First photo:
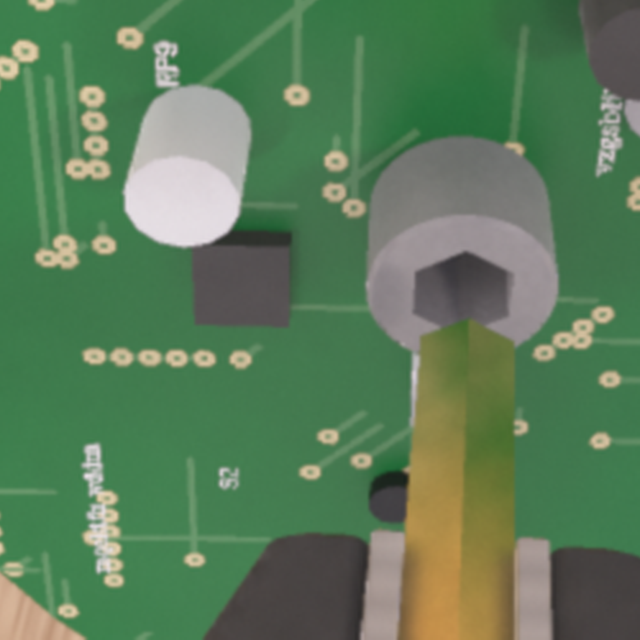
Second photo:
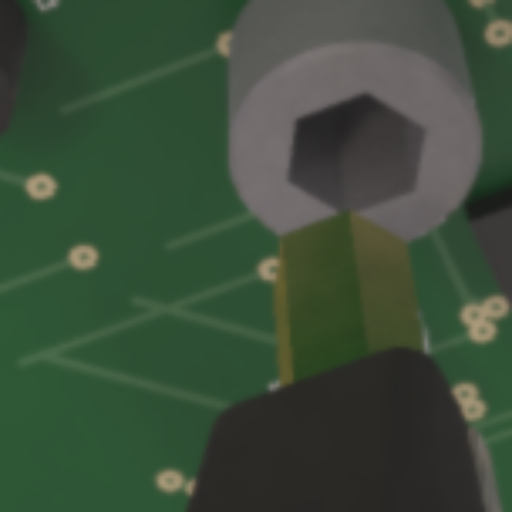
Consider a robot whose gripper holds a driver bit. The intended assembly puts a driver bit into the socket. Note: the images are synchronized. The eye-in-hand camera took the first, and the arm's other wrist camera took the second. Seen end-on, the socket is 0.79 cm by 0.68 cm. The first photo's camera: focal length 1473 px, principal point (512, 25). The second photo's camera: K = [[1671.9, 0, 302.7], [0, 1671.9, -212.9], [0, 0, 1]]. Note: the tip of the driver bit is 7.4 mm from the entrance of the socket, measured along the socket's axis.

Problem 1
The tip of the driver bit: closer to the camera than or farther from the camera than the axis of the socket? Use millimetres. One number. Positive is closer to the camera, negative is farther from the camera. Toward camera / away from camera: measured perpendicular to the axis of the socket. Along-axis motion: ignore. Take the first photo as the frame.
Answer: 2
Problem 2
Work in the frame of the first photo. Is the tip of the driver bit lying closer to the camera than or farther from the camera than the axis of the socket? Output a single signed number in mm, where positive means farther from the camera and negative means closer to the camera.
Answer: -2
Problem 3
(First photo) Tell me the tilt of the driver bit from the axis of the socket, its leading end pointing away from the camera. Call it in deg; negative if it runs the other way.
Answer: 0
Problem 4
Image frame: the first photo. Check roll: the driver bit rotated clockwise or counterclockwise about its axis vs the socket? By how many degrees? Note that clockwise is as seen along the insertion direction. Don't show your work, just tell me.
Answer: 0°
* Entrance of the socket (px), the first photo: (462, 294)
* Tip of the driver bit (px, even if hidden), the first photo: (465, 353)
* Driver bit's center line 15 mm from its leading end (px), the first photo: (458, 544)
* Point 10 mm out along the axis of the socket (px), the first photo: (467, 400)
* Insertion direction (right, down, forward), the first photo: [-0.06, -0.52, 0.85]
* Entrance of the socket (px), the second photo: (356, 155)
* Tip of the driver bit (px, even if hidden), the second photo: (339, 259)
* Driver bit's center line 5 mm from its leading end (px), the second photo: (348, 336)
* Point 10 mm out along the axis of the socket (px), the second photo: (371, 283)
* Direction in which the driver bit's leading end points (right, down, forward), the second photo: [-0.06, -0.44, 0.89]
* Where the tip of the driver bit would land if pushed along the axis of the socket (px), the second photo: (330, 167)
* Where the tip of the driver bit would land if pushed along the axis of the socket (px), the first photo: (462, 277)
